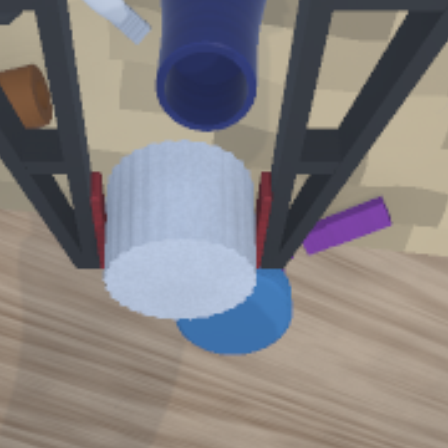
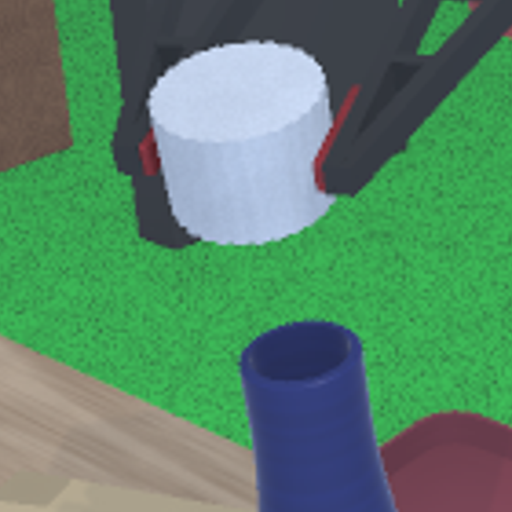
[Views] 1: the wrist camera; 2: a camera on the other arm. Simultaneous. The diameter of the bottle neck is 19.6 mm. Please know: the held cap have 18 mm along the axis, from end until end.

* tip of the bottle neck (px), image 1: (205, 90)
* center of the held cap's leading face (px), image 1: (180, 190)
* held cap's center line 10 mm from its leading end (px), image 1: (180, 239)
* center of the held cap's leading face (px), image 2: (255, 190)
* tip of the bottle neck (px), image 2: (300, 352)
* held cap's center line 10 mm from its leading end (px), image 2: (245, 137)
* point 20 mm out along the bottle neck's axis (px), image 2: (282, 240)
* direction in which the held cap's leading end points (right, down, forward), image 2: [0.08, 0.82, 0.57]
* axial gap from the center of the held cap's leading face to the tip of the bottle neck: 28.2 mm
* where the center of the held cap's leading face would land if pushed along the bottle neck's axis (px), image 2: (282, 349)
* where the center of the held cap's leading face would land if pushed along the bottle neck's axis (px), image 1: (189, 87)
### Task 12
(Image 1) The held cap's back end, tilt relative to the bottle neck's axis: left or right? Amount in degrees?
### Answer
4 deg right
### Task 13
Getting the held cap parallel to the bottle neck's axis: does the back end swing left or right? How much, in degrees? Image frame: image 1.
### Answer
4 deg left
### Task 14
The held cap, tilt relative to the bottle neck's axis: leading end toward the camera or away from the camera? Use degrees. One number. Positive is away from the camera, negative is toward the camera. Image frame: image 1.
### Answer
-10
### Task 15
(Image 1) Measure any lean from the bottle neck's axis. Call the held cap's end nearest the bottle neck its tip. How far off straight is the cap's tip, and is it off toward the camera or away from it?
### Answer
10°, toward the camera
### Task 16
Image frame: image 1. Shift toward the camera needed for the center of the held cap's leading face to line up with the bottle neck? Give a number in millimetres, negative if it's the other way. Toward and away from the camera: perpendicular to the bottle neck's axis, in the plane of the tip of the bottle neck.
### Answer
-0.3
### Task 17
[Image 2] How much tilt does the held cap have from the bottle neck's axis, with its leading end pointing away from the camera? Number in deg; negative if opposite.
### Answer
11
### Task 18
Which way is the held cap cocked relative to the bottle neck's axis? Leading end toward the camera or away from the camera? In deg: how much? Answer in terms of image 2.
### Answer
11 deg away
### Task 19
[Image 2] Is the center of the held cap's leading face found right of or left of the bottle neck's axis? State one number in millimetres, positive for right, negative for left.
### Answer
-2.7
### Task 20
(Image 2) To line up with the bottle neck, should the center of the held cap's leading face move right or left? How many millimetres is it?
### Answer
2.7 mm right
